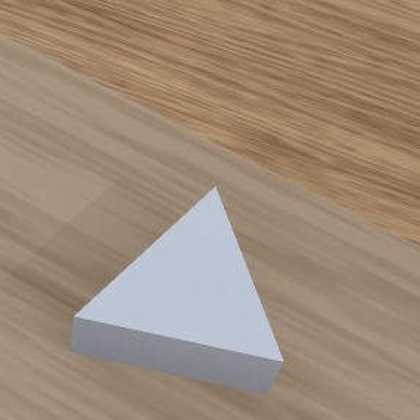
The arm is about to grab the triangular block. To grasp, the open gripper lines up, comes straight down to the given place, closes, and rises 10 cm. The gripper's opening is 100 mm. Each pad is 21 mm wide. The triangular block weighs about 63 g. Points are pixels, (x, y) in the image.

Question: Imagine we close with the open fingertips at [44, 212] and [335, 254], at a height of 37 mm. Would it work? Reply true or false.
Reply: false
